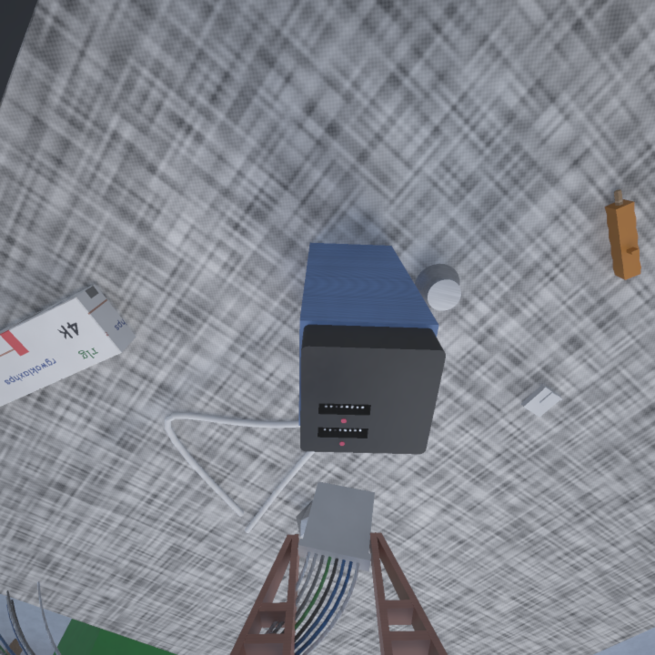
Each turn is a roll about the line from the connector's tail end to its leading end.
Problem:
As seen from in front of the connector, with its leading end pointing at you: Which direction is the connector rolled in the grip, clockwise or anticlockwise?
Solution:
Anticlockwise
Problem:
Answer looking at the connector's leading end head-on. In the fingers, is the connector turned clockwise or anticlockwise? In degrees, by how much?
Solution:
Anticlockwise, 4.0 degrees
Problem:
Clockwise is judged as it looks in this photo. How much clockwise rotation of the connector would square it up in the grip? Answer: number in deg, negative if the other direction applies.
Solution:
-4.0
